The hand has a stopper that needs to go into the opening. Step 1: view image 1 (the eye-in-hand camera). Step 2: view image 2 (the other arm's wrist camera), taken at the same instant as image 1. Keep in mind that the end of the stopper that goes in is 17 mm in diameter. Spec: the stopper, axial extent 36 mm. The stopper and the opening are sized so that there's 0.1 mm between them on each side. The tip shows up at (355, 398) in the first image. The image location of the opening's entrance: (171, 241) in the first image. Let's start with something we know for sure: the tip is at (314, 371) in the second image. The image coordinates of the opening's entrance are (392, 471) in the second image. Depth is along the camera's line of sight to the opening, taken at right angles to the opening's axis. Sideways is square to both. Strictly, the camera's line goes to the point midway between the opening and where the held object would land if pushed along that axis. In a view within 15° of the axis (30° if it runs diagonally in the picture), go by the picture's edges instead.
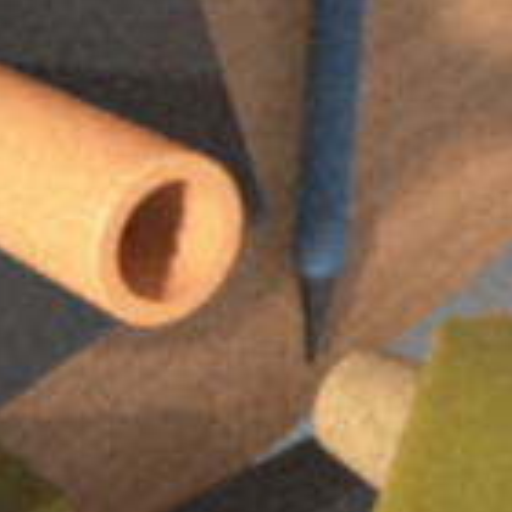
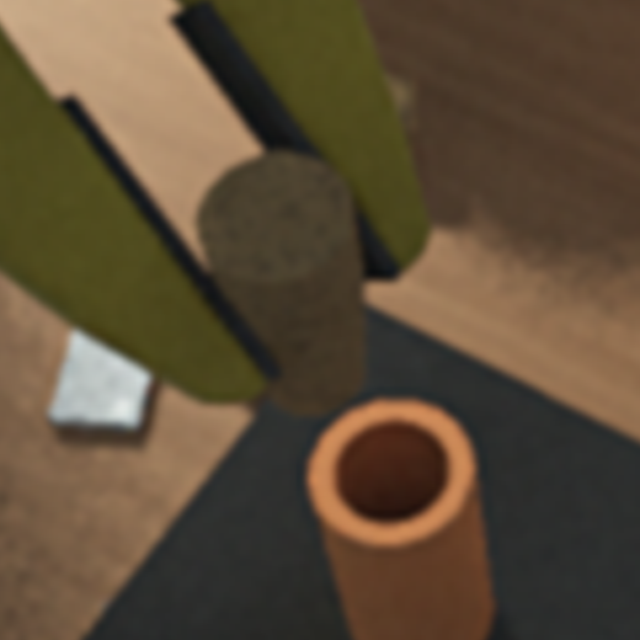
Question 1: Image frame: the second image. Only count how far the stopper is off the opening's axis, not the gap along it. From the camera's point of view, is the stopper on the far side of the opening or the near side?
The near side
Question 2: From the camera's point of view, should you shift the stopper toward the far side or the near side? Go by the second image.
The far side
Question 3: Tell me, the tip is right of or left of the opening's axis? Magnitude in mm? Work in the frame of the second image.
7.2 mm left
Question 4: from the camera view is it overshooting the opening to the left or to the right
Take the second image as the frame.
to the left
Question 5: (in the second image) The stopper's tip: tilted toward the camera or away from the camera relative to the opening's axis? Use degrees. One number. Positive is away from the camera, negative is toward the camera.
0
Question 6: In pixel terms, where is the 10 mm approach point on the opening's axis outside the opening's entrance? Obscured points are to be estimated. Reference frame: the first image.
(219, 265)
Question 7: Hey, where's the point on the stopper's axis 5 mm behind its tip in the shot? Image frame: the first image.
(385, 415)
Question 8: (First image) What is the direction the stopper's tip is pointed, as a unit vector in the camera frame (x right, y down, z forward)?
[-0.75, -0.30, 0.59]
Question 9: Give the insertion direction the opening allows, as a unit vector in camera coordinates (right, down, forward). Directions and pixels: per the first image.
[-0.74, -0.30, 0.60]
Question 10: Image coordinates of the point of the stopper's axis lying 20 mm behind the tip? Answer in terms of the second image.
(293, 290)
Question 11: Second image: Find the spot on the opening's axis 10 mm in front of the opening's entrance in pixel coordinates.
(385, 439)
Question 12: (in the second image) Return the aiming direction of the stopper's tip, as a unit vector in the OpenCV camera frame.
[-0.02, 0.56, 0.83]
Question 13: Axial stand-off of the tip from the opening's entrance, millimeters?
36.5 mm
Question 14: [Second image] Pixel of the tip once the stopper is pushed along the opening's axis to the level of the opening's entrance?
(346, 498)
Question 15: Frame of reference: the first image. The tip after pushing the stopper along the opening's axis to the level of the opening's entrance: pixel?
(167, 294)
